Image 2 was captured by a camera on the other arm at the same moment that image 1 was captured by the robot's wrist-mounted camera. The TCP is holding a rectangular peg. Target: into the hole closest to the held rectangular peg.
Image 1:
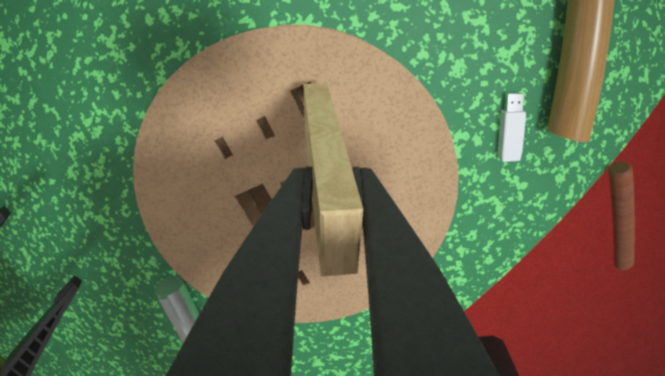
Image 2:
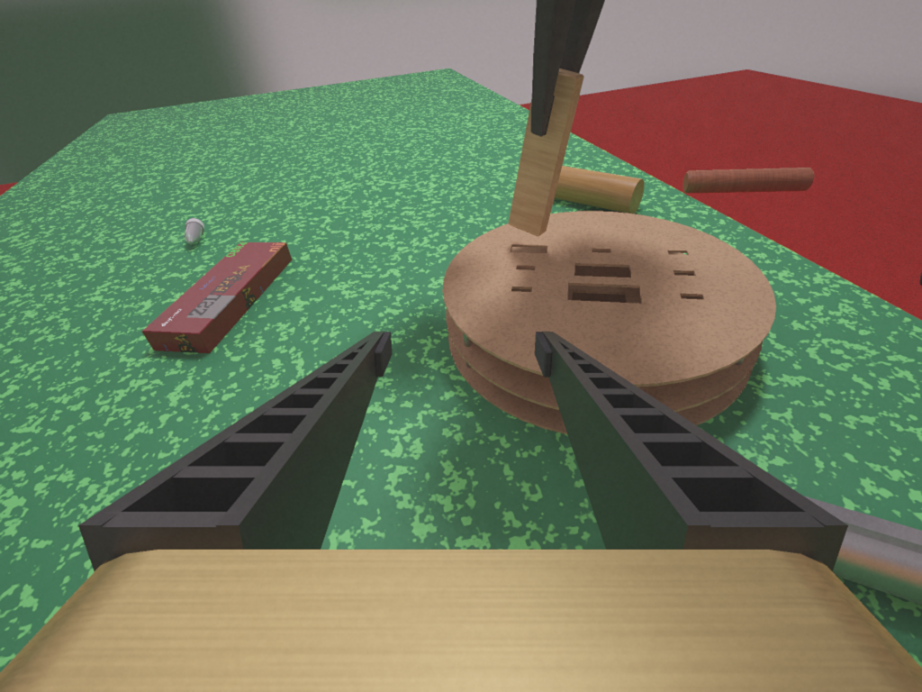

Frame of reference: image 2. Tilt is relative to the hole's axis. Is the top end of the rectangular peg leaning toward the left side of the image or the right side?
Right side
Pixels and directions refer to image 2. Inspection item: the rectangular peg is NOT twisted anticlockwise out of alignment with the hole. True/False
True
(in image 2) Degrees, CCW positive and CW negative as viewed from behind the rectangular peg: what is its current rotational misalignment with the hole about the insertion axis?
-24°
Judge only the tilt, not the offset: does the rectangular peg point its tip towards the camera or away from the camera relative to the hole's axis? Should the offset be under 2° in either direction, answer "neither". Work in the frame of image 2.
neither
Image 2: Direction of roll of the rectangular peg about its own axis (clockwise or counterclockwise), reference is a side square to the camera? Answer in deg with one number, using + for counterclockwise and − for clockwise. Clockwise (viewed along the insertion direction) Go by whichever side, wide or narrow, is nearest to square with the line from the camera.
-24
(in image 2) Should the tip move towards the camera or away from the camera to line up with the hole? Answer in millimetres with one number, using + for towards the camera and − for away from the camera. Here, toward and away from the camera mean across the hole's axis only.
4.3
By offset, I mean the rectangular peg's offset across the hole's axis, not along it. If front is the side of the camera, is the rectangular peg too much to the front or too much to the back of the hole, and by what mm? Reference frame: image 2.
Too much to the back, 4.3 mm.
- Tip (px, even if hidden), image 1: [315, 106]
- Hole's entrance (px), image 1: [310, 107]
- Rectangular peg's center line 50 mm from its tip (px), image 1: [325, 159]
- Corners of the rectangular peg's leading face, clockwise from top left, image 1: [305, 85], [324, 84], [324, 126], [306, 127]
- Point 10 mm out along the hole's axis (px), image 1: [309, 112]
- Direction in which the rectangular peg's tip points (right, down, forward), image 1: [-0.11, -0.57, 0.81]
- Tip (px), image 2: [526, 228]
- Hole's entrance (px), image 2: [529, 248]
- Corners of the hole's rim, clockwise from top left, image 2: [512, 244], [547, 245], [546, 253], [510, 252]
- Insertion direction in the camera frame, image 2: [0.07, 0.77, 0.63]
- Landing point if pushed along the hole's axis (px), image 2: [526, 245]
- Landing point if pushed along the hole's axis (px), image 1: [315, 100]
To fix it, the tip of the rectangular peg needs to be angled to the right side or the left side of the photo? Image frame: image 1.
It needs to be angled to the right side.
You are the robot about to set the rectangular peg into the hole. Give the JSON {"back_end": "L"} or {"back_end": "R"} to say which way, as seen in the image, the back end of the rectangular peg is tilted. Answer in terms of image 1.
{"back_end": "R"}
